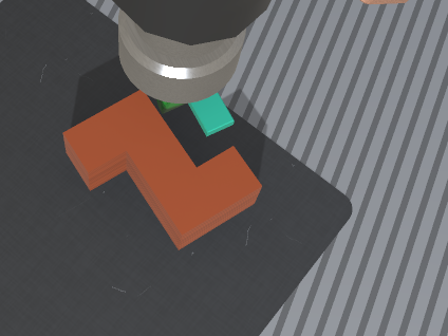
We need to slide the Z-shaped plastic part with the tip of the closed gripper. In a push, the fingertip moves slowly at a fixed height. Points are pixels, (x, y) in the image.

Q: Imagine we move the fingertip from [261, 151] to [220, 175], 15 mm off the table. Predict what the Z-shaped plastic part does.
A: It slides, and turns clockwise by about 10° (seen from above).
